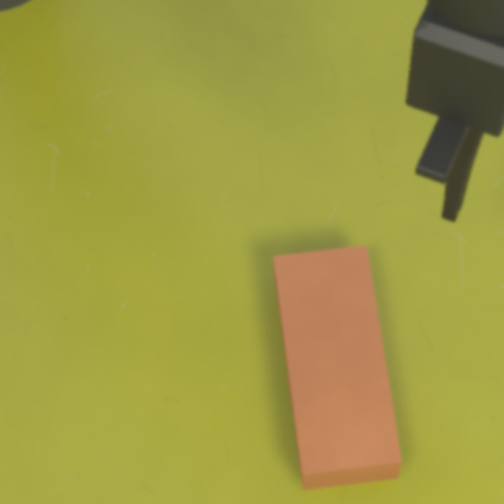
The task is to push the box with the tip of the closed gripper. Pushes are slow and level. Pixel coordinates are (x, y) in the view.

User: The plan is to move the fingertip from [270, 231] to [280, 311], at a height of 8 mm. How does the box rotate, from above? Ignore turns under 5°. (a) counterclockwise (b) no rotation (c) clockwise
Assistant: a
